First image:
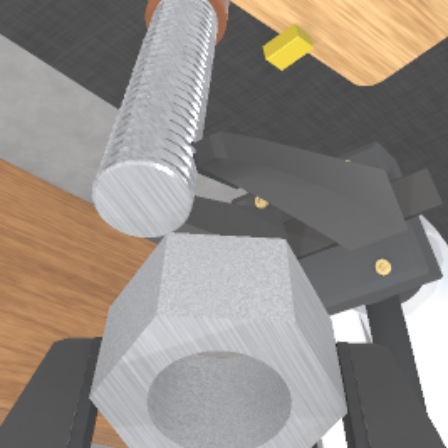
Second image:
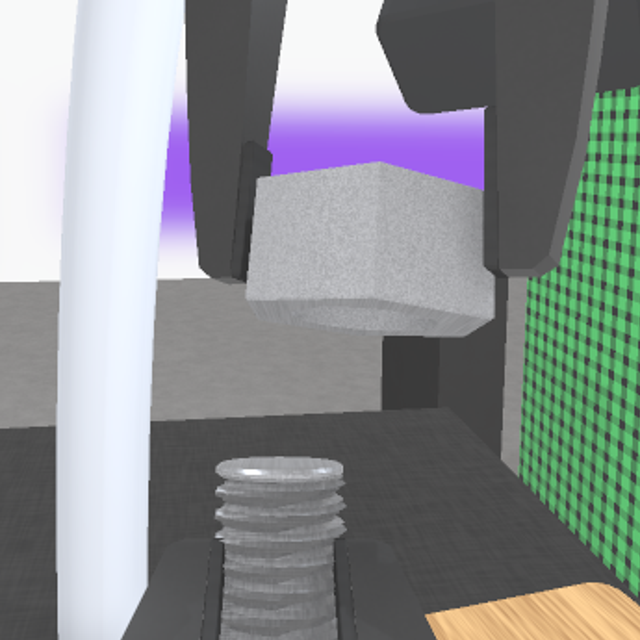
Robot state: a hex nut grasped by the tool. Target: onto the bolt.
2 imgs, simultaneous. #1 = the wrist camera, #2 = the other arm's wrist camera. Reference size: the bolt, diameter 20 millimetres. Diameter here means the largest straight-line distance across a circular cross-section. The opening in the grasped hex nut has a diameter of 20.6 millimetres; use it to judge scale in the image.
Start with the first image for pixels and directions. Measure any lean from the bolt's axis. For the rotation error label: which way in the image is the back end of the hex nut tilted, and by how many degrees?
Right, 2°
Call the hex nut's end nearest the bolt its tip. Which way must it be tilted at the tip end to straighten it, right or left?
right
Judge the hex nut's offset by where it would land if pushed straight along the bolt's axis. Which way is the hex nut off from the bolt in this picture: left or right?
right
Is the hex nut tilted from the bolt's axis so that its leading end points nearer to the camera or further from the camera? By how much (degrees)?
6° further
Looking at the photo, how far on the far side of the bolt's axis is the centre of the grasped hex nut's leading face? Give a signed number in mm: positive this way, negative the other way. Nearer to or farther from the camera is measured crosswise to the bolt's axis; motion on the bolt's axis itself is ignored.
2.3
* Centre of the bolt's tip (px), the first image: (141, 202)
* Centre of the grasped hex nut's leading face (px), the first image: (220, 312)
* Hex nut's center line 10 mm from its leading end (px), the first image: (219, 363)
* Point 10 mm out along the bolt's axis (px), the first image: (132, 240)
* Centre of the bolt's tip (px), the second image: (279, 463)
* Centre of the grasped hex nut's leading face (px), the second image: (363, 319)
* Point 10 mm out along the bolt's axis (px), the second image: (279, 394)
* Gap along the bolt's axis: 20.5 mm
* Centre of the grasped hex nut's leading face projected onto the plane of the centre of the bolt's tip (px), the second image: (368, 473)
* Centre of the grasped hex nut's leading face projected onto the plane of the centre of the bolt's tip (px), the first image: (226, 224)
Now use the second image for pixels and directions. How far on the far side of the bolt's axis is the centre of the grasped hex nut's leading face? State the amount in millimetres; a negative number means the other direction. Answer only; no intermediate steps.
-11.6
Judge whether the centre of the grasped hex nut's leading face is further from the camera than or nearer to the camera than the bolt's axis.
Nearer
